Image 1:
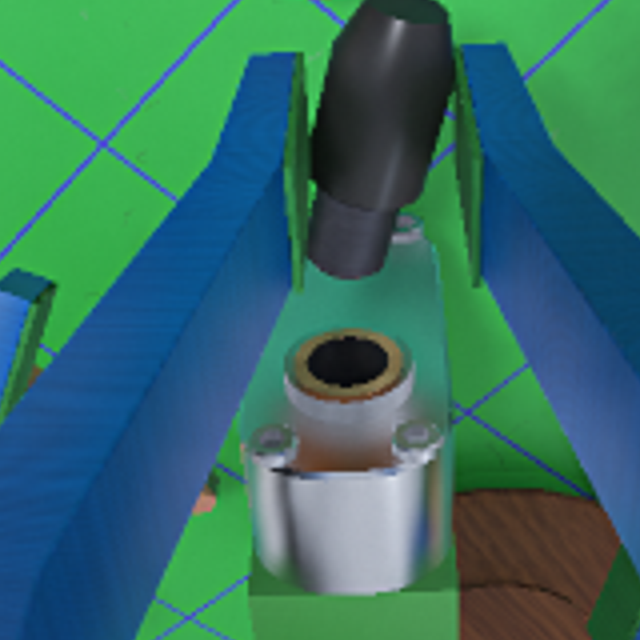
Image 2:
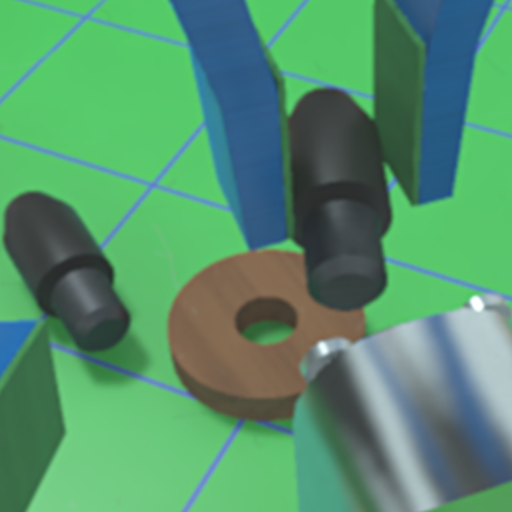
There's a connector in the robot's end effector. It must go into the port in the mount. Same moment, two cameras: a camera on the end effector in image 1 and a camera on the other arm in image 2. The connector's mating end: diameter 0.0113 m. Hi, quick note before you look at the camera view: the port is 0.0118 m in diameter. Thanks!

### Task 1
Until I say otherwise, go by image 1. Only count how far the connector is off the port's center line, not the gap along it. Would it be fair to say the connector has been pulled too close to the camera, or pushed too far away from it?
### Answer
pulled

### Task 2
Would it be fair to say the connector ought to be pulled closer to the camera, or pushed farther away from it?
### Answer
pushed

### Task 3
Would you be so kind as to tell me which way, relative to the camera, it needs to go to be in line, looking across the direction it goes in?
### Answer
Away from the camera

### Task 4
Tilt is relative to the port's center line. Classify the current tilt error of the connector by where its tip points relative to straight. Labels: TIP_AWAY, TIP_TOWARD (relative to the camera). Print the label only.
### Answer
TIP_AWAY

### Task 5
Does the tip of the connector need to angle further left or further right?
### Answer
Further right

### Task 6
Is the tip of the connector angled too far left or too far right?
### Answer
Too far left
